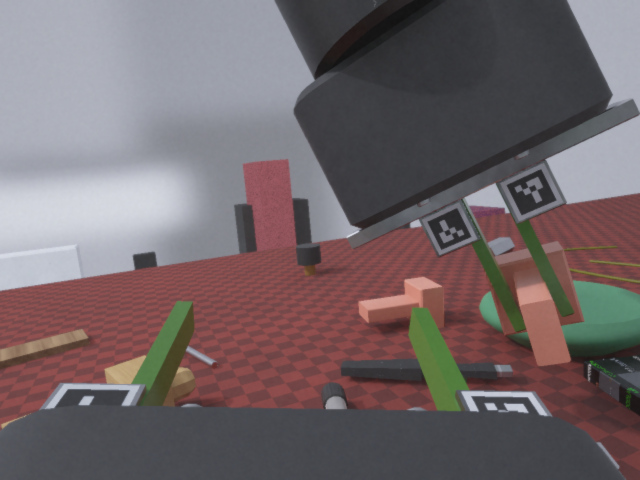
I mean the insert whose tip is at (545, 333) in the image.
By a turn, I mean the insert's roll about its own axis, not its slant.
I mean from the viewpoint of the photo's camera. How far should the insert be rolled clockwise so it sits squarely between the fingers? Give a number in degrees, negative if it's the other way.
-9
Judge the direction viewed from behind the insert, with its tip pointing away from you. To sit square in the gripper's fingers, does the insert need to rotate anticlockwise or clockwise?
clockwise
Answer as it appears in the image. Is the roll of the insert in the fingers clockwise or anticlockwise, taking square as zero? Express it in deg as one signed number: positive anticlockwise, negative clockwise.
-9
